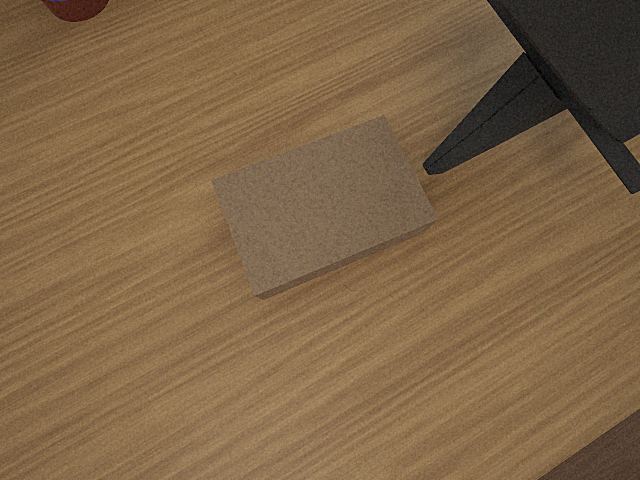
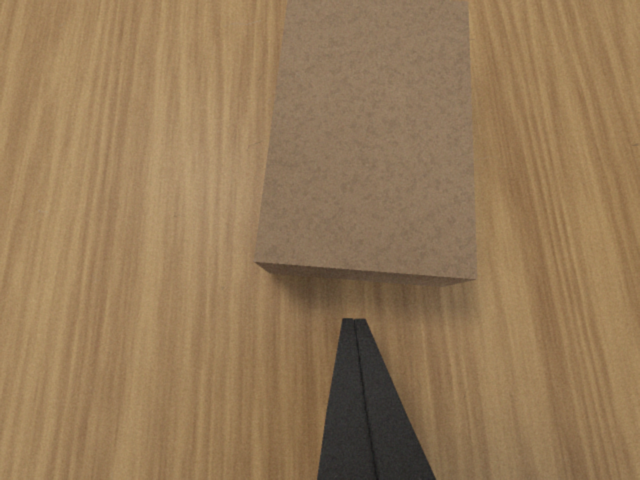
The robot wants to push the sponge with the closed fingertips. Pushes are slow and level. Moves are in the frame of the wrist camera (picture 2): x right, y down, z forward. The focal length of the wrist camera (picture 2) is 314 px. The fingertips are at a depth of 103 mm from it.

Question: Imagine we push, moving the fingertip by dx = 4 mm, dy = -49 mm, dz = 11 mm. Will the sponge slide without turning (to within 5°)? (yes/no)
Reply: yes
